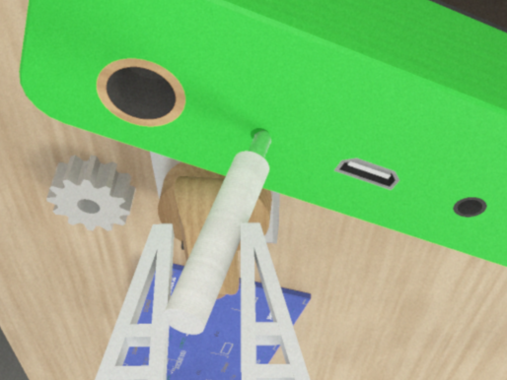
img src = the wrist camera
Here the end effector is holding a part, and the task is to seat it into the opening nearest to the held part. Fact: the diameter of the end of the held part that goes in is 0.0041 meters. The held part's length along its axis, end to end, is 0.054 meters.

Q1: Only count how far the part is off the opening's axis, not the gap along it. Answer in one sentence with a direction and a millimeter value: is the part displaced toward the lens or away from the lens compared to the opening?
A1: It is displaced 0.7 mm toward the lens.
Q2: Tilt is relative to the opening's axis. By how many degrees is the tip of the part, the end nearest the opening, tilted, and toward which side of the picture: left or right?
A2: 12° to the right
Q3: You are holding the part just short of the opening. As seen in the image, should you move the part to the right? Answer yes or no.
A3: No
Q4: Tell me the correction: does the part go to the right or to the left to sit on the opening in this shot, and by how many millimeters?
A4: To the left, 1.1 millimeters
